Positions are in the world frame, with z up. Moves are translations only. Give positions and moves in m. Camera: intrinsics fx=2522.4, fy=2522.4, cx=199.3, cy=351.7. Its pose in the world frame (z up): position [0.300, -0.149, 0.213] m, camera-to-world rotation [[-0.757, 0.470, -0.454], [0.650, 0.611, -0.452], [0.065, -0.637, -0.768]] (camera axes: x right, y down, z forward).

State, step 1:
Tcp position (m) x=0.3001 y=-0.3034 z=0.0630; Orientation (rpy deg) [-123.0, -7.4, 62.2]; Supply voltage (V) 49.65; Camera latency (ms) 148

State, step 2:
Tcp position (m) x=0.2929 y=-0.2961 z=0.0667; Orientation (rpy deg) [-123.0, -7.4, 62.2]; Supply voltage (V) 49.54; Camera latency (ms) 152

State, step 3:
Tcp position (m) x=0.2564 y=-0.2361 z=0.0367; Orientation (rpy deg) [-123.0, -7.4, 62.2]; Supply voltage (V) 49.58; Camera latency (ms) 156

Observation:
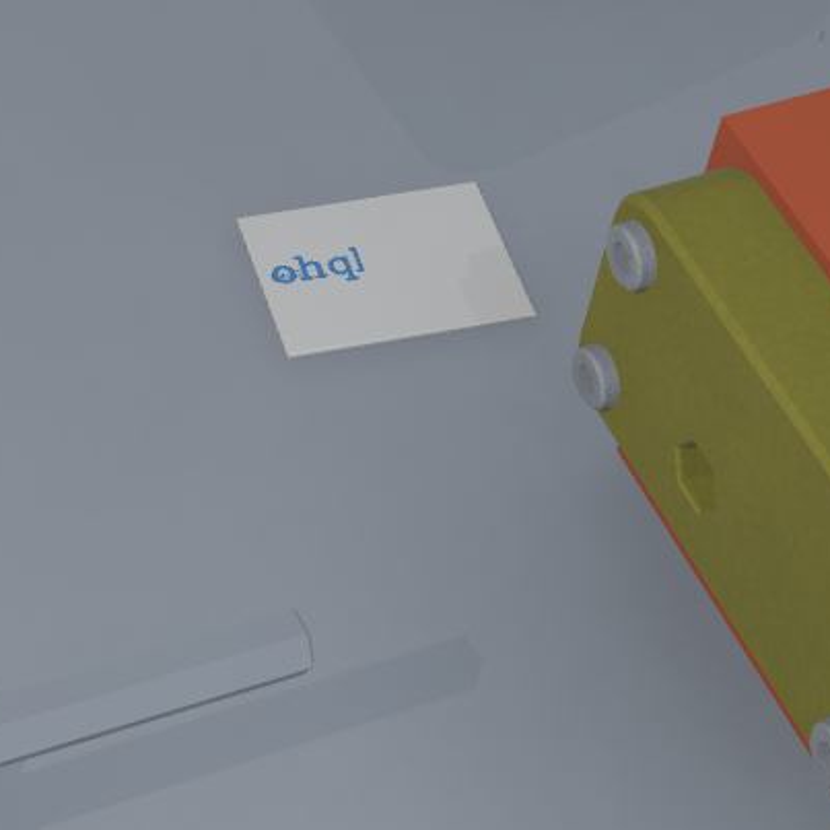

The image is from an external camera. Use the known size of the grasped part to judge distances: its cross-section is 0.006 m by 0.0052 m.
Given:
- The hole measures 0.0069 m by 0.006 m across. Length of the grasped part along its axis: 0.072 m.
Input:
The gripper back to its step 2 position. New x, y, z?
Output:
x=0.2929 y=-0.2961 z=0.0667
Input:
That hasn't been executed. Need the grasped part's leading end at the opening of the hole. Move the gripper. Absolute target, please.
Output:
x=0.2148 y=-0.2284 z=0.0331
